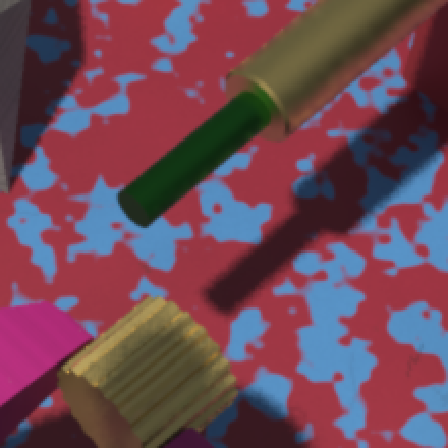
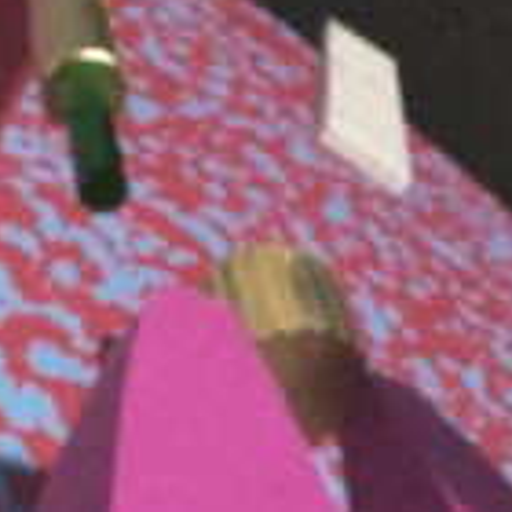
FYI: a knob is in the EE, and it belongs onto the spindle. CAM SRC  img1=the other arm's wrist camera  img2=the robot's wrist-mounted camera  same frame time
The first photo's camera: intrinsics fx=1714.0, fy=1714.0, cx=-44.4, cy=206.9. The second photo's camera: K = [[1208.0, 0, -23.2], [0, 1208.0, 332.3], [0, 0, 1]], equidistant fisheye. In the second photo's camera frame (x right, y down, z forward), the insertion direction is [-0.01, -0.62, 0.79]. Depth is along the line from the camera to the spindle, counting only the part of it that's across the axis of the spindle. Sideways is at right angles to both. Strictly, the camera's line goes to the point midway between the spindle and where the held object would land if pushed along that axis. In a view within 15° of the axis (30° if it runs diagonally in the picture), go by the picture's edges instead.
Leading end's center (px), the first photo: (189, 349)
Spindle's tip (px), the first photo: (133, 209)
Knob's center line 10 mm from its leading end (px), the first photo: (138, 393)
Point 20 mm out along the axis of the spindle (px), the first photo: (34, 292)
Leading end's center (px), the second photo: (265, 303)
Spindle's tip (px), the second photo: (103, 191)
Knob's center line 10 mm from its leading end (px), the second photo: (280, 355)
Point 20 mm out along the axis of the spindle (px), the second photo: (120, 286)
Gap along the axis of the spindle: 10.9 mm
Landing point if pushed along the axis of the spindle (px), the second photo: (249, 253)
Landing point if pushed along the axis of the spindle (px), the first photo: (243, 302)

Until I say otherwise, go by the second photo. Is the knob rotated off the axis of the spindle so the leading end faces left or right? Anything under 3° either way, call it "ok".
ok

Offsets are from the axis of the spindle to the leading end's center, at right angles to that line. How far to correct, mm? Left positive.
15.9 mm

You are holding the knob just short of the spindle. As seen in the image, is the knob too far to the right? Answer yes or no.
Yes

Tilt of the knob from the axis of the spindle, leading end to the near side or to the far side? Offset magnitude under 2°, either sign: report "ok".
ok

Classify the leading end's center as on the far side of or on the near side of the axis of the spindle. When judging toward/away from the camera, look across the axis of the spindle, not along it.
Far side

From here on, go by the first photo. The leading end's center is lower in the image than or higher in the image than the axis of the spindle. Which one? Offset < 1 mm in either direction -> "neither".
Lower

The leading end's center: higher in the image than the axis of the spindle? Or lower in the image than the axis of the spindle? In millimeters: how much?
20.4 mm lower
